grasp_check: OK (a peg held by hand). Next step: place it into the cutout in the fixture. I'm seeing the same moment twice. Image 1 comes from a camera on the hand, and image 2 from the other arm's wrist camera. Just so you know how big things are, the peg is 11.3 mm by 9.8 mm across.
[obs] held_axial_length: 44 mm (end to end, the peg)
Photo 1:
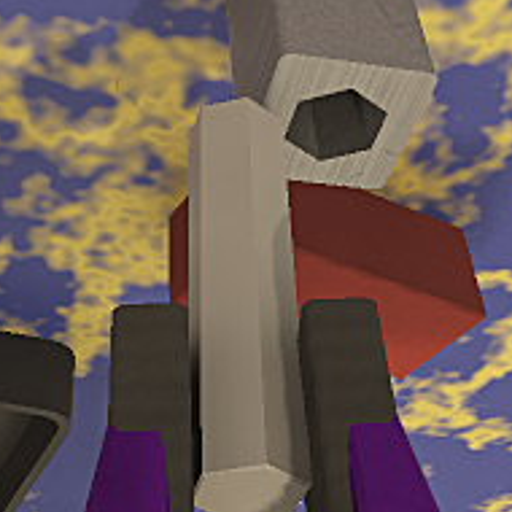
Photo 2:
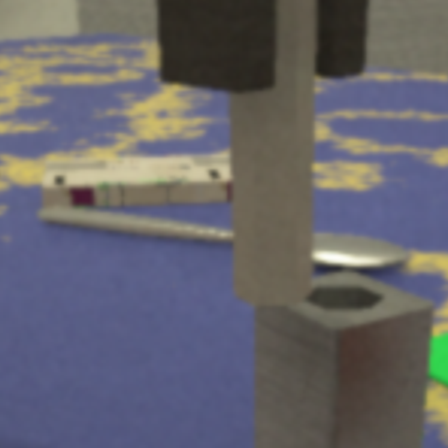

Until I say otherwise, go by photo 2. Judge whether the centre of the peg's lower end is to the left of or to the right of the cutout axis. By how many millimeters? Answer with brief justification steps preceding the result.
Leading end at [273, 295], cutout at [342, 297]
Gap along the axis ≈ 2.6 mm
Pushed straight in, it lands at [272, 313]
Its miss has a component of 69.4 px to the left
Scale that way ≈ 6.75 px/mm
Offset = 69.4 / 6.75 = 10.3 mm
Answer: 10.3 mm left
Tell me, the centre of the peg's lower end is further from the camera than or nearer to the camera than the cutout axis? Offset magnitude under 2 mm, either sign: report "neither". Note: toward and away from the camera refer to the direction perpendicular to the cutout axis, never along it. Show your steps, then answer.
Photo 2: leading end at [273, 295], cutout at [342, 297]
Photo 1: leading end at [235, 128], cutout at [335, 126]
Let g be the gap along the axis, d the offset away from photo 2's camera, and s the offset to the right in photo 2
s ≈ -10.3 mm
In photo 2 it looks 0.0 mm out along the axis: 0.95 g + 0.31 d + 0.01 s = 0.0
In photo 1 it looks -11.7 mm across the axis (right is positive): 0.88 d + 0.47 s = -11.7
Solving: g = 2.7 mm, d = -7.8 mm
Answer: Nearer
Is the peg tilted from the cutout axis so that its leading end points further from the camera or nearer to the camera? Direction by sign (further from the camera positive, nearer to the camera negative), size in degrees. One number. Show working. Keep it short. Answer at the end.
If it were straight, the peg would be seen about 72° from end-on
It's seen about 70° from end-on
Its back end leans 72 - 70 = 2° nearer to the camera, so its leading end points further from the camera
Answer: 2
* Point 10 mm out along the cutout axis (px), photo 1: [346, 188]
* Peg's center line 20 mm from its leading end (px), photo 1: [240, 269]
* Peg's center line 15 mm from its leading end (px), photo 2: [272, 191]
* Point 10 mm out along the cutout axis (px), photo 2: [345, 231]
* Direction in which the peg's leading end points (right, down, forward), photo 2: [0.03, 0.87, 0.50]
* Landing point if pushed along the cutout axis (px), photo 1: [233, 112]
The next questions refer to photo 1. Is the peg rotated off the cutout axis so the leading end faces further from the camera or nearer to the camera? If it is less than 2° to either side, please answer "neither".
neither
